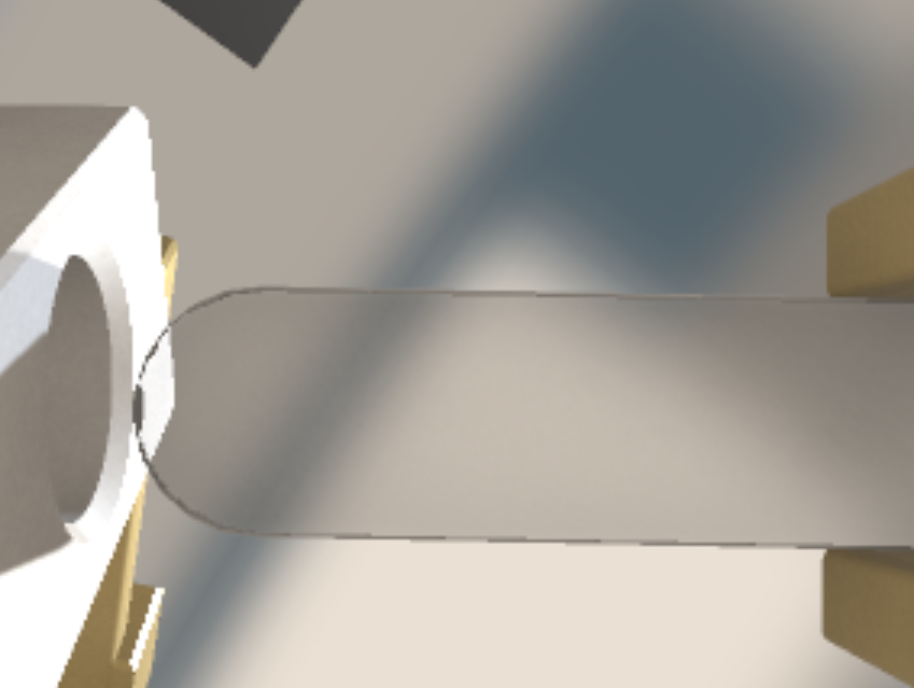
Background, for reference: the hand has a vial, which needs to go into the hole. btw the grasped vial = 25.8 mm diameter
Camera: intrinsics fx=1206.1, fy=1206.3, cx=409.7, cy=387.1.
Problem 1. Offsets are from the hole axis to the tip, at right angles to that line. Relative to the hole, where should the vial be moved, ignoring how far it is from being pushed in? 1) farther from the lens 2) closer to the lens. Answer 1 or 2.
2
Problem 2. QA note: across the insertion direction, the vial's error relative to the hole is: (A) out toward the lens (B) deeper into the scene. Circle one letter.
B
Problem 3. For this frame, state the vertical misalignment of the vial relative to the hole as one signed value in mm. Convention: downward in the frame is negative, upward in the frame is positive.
-1.9 mm
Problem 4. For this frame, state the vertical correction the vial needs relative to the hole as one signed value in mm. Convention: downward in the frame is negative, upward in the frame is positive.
+1.9 mm
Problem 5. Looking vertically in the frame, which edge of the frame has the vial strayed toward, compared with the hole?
The bottom edge
